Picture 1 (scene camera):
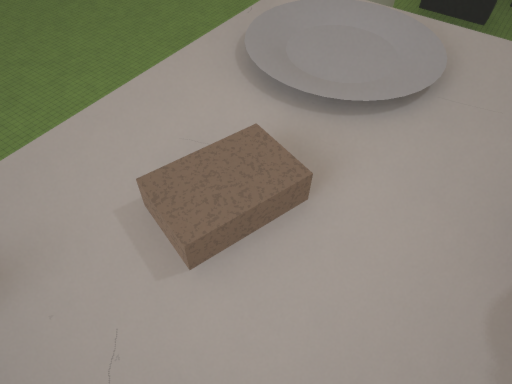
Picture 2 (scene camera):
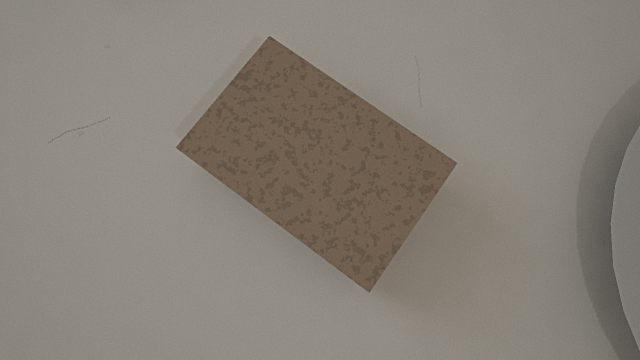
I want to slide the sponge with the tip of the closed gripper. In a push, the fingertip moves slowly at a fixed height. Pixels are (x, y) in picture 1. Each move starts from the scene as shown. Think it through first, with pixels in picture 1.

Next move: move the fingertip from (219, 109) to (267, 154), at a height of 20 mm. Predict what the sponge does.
Center of mass: (226, 189)
Looking along the push, its line passes 46 mm left of the center of mass.
Pushing on the left turns it clockwise.
Answer: It slides, and turns clockwise by about 25° (seen from above).

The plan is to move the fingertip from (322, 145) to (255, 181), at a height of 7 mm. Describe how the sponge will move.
Center of mass: (226, 189)
The line of the push goes through the center of mass.
That leaves almost no lever to turn it.
Answer: It slides along with almost no turn.
